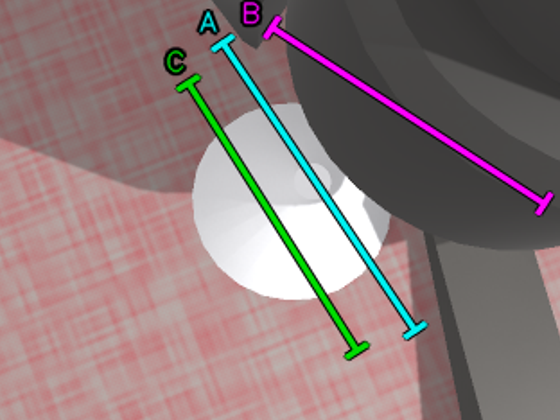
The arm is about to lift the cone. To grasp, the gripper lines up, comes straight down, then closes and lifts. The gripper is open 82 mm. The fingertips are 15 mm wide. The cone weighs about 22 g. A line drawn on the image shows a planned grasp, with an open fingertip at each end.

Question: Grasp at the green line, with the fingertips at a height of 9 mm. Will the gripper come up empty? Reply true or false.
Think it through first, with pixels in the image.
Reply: Open fingertips: (188, 83) and (356, 350)
Way in: clear.
The fingers overlap it by 18 mm from their tips.
They meet a corner or a slope.
That's too steep for friction to hold.
Answer: true
